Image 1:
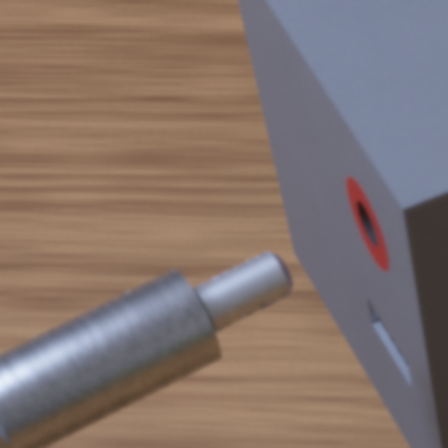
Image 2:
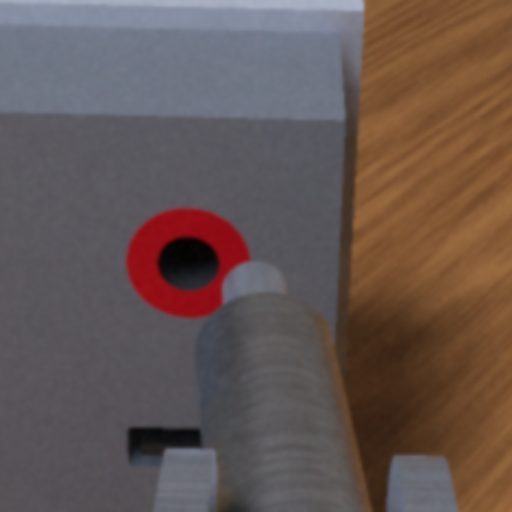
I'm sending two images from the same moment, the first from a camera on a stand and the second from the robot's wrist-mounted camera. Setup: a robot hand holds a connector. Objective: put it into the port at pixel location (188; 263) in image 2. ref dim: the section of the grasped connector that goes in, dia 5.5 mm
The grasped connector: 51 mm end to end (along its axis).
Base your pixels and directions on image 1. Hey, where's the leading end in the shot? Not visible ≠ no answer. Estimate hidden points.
[284, 270]
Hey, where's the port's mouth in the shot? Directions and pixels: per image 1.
[367, 224]
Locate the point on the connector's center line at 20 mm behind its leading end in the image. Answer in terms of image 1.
[123, 350]
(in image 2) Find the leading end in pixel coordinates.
[253, 284]
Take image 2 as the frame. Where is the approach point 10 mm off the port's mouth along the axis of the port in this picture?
[181, 316]
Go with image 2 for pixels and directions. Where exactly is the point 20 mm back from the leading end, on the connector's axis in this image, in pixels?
[273, 415]
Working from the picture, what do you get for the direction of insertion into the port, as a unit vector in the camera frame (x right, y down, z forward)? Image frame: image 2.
[0.03, -0.47, 0.88]
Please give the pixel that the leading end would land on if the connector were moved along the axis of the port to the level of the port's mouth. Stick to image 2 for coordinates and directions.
[256, 220]
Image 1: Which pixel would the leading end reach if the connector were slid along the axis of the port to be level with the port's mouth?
[385, 230]
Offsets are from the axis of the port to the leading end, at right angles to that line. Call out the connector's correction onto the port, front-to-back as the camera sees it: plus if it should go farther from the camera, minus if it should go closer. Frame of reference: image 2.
+5 mm
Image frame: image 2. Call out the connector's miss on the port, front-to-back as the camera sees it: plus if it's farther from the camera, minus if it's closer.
-5 mm
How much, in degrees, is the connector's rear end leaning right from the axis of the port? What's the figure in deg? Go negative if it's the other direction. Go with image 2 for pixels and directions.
+6
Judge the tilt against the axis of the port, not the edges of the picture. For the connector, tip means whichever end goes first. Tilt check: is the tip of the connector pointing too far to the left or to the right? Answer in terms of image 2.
left
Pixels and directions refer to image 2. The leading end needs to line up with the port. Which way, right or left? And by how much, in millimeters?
6 mm left
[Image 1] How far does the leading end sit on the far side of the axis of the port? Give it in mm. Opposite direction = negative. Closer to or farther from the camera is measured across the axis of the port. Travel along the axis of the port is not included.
-8
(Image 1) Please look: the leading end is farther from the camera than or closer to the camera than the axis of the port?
closer
